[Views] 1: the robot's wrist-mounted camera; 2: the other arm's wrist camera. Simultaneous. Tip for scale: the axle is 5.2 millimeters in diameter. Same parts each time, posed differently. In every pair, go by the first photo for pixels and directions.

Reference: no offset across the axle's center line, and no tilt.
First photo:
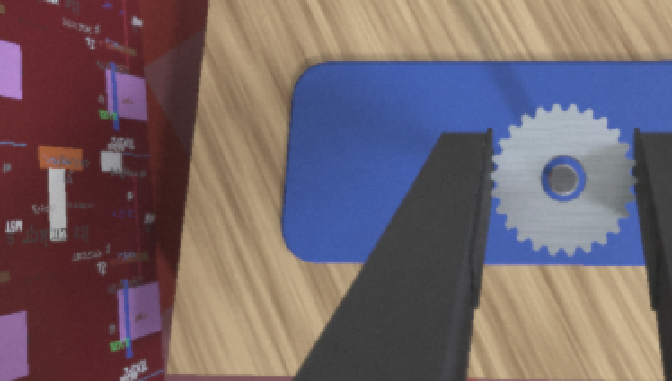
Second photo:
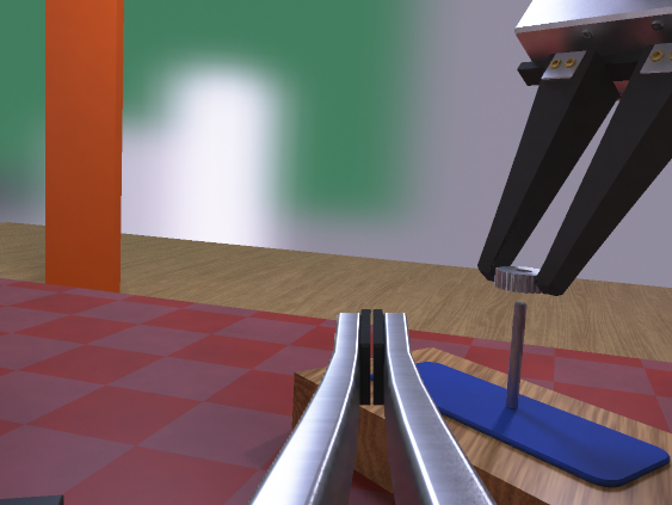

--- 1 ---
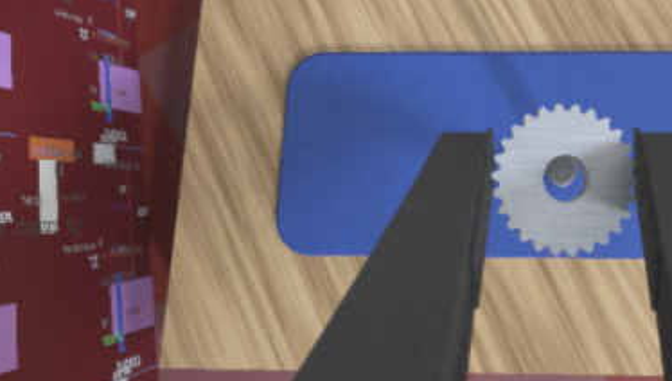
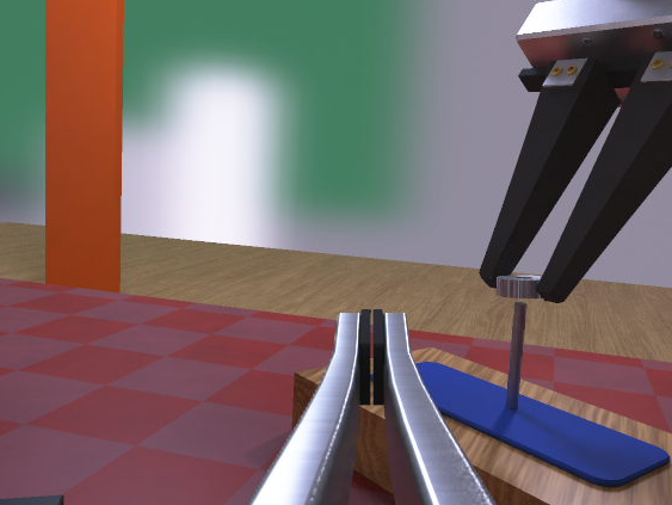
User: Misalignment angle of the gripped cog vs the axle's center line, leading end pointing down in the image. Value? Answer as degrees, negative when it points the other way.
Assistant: 0
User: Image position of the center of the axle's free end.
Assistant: (561, 168)
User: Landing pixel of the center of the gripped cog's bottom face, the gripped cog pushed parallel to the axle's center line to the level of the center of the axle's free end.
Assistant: (561, 179)
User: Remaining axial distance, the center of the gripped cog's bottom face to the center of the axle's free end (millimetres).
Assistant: 3.2 mm
